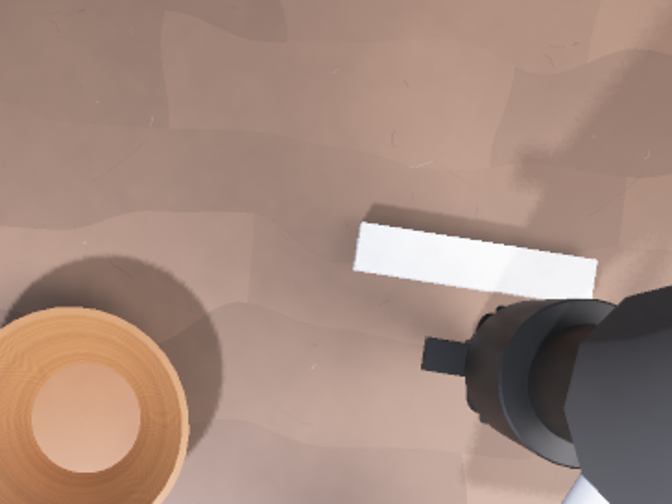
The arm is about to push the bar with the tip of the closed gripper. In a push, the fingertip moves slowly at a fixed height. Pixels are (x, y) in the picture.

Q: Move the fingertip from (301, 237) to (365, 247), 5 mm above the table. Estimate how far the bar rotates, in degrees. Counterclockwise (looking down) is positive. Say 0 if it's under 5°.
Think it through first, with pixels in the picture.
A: In the picture, it goes mostly right.
The center of mass is at (472, 265).
The push's line passes through the center of mass.
Pushing right, through the center of mass, slides it with almost no turn.
Answer: 0
